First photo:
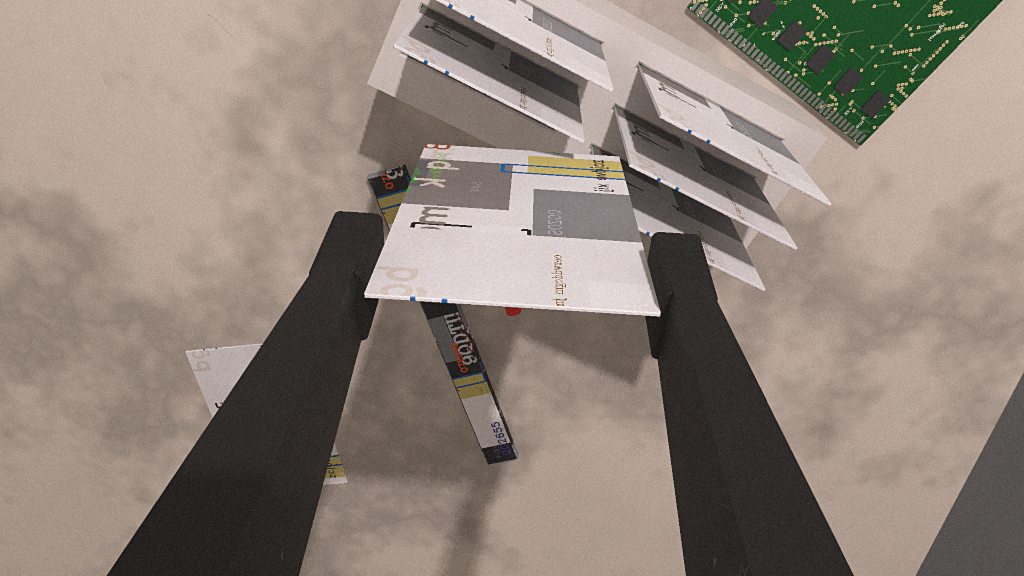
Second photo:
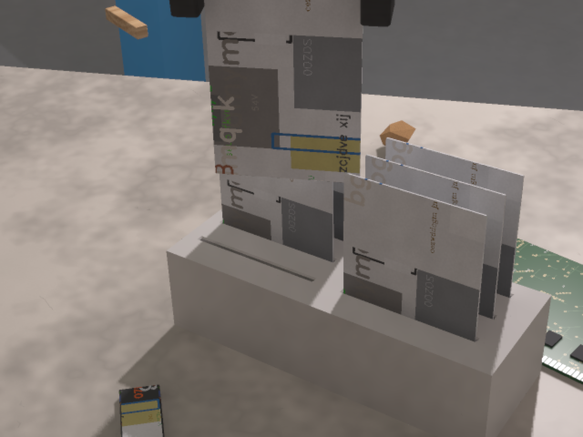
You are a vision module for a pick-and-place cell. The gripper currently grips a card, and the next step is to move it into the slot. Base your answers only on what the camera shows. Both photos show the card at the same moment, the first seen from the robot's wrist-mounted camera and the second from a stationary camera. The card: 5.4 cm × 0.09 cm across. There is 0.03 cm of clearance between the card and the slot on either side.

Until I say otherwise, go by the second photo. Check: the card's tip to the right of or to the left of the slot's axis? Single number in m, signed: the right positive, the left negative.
0.0135
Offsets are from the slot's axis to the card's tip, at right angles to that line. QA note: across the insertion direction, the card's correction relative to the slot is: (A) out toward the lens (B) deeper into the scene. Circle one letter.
B
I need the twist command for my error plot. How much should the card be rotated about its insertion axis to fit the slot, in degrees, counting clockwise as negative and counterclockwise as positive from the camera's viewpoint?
-23°
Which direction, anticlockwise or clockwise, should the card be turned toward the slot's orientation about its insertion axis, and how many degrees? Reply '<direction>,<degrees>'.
clockwise,23
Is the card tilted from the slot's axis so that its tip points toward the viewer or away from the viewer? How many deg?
toward, 1 degree
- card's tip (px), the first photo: (522, 151)
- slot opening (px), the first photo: (480, 91)
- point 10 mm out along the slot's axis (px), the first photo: (478, 100)
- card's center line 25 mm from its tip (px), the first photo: (520, 183)
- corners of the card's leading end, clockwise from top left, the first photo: (430, 143), (614, 155), (613, 159), (430, 147)
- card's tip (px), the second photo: (287, 178)
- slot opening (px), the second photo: (255, 258)
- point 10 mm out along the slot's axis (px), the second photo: (254, 237)
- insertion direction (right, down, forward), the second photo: [0.02, 0.84, 0.54]
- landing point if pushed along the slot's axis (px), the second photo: (289, 268)
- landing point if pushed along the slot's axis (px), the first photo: (525, 108)
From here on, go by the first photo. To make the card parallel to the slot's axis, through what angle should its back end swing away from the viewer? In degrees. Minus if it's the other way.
1
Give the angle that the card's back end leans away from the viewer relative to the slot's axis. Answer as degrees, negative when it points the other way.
-1
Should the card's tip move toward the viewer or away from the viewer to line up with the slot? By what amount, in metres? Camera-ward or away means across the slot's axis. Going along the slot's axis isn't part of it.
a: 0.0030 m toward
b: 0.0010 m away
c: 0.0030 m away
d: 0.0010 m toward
a
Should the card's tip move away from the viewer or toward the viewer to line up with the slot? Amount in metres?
toward, 0.0030 m
